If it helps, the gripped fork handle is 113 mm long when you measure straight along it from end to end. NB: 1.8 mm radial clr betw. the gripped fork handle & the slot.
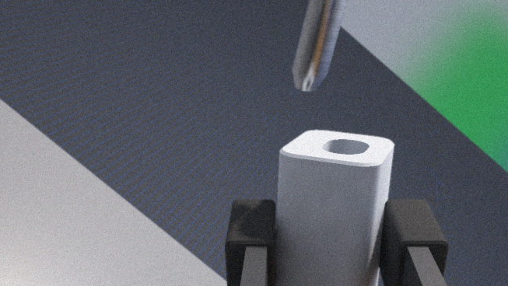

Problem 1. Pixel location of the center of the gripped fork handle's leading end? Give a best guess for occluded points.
(305, 88)
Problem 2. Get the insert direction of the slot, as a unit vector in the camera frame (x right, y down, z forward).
[-0.04, 0.93, 0.36]
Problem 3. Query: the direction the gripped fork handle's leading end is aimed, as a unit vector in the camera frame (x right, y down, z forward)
[-0.23, 0.88, 0.42]
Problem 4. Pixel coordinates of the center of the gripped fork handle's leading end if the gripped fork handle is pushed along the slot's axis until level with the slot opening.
(302, 135)
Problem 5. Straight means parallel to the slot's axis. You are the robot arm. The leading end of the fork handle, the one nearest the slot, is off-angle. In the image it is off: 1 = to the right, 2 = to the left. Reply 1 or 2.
2
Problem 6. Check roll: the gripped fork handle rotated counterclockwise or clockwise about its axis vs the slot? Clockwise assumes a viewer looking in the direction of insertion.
Clockwise
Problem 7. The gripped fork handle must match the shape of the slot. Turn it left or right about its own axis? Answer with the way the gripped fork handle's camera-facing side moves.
Right
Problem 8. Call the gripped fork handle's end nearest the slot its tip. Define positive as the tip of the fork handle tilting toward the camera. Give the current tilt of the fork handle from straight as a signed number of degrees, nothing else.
-3.3
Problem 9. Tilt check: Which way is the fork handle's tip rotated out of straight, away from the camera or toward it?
The tip is rotated 3.3° away from the camera.
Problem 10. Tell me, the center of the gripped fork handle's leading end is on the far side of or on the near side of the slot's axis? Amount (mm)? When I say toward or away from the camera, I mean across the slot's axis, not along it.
Far side, 7.6 mm
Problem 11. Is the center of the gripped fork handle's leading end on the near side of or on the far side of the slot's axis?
Far side
